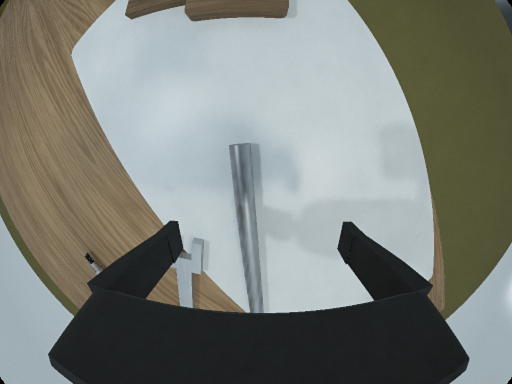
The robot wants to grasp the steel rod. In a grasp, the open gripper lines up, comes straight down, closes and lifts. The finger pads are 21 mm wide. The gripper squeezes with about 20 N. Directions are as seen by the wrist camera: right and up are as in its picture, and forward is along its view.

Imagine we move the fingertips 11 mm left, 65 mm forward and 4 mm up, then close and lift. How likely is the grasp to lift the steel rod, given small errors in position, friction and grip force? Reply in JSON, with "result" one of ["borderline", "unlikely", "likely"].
{"result": "likely"}

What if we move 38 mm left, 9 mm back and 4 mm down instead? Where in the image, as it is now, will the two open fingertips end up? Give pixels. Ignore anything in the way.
(128, 239) and (285, 248)

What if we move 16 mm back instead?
(171, 240) and (350, 241)

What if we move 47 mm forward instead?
(200, 223) and (318, 224)
